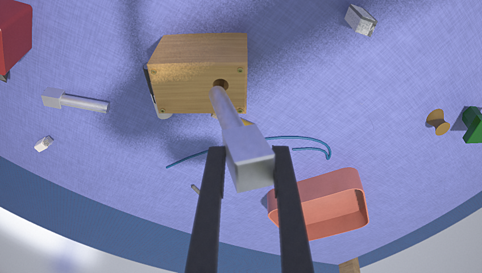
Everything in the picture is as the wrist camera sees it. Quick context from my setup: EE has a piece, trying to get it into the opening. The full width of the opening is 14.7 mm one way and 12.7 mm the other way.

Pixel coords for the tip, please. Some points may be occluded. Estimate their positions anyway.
[217, 93]
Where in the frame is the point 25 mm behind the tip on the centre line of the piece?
[223, 108]
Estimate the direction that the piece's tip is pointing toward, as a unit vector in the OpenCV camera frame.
[-0.25, -0.50, 0.83]
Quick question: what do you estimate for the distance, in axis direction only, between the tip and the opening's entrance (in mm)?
20
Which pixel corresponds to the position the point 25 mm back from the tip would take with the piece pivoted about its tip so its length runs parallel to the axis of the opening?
[214, 117]
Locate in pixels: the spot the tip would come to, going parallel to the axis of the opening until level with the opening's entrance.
[219, 78]
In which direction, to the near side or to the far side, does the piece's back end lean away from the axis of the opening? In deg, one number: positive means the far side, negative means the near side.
-17.1
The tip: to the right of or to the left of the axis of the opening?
Left
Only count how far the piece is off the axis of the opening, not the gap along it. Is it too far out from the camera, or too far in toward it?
Too far in toward the camera, 7 mm.
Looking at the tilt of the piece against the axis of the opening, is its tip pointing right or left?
Left
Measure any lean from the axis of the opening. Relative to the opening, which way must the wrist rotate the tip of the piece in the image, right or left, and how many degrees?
Right, 12.7 degrees
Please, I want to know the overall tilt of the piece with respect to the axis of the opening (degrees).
21.2
